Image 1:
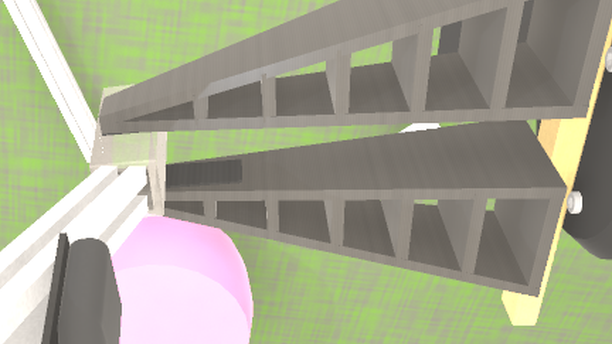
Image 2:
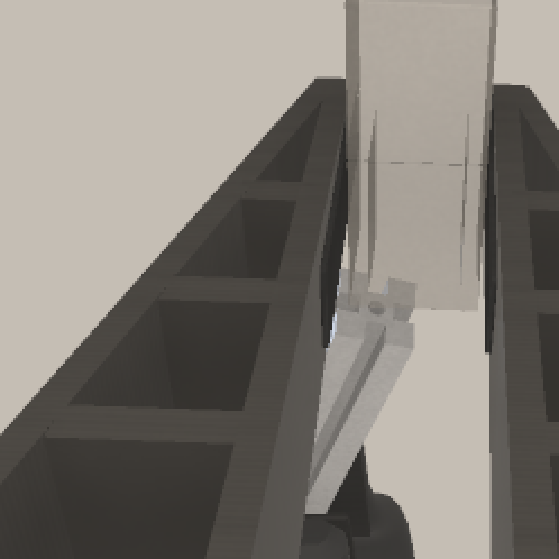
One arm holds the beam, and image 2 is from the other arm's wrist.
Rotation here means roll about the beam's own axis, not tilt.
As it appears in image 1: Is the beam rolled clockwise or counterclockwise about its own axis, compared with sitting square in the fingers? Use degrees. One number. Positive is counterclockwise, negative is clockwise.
-4.2
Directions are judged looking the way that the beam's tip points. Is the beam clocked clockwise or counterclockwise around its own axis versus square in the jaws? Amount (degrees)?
Clockwise, 4.2°
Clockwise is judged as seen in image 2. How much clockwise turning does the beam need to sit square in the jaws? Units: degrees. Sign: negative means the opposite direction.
4.2
